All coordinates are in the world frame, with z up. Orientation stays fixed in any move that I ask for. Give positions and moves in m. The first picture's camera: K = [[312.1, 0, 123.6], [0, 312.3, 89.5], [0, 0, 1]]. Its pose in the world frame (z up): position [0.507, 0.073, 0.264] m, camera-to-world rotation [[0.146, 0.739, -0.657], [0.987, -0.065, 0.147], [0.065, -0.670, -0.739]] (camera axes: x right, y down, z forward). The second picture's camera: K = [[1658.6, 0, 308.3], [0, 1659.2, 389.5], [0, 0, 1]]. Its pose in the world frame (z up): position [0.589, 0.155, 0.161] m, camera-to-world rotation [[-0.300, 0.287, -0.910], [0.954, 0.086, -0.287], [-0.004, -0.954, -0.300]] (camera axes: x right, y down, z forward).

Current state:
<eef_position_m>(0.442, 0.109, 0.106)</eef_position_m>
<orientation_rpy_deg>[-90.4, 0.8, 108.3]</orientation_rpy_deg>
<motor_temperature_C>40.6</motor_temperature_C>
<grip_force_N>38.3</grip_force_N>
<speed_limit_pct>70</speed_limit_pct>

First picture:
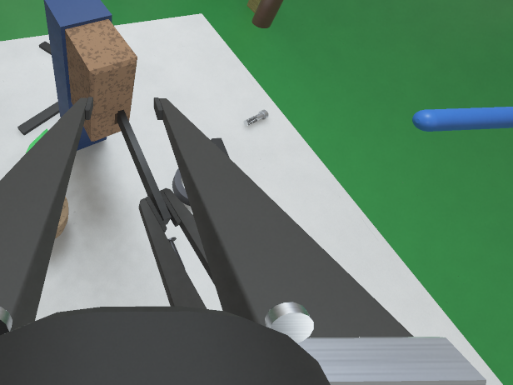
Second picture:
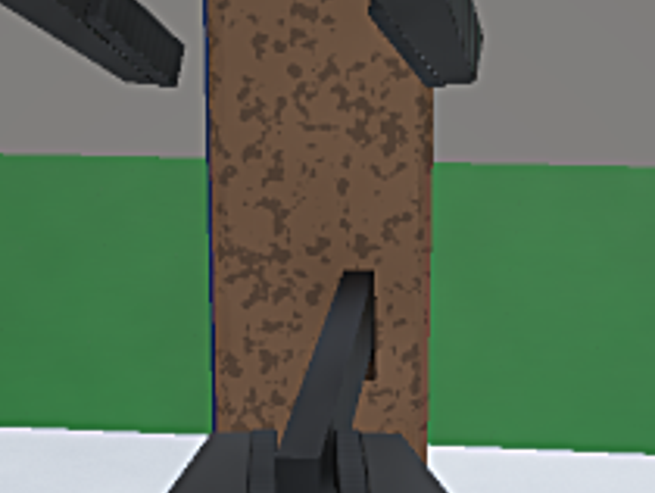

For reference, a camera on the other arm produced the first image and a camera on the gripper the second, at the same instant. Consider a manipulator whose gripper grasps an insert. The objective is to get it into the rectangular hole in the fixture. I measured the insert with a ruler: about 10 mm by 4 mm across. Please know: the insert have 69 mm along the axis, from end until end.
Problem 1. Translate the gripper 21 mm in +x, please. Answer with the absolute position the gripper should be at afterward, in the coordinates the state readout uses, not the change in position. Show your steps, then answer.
Now at (0.442, 0.109, 0.106)
Move by (0.021, 0.000, 0.000)
x: 0.442 + 0.021 = 0.463
y: 0.109 + 0.000 = 0.109
z: 0.106 + 0.000 = 0.106
Answer: (0.463, 0.109, 0.106)
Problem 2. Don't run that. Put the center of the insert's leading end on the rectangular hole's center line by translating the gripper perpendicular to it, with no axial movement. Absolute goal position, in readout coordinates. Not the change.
(0.442, 0.109, 0.101)
